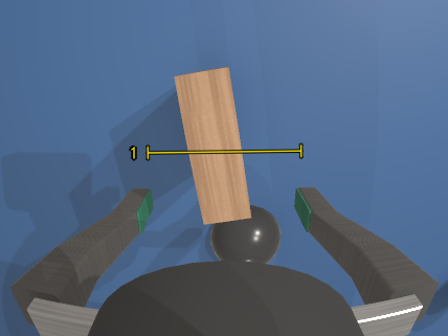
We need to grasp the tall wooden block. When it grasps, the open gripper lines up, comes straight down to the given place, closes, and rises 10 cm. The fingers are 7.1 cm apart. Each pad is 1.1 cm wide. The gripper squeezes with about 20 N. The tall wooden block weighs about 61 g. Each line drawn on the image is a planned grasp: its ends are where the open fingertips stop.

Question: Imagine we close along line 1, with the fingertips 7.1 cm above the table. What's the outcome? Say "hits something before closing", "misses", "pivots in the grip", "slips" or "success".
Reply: success
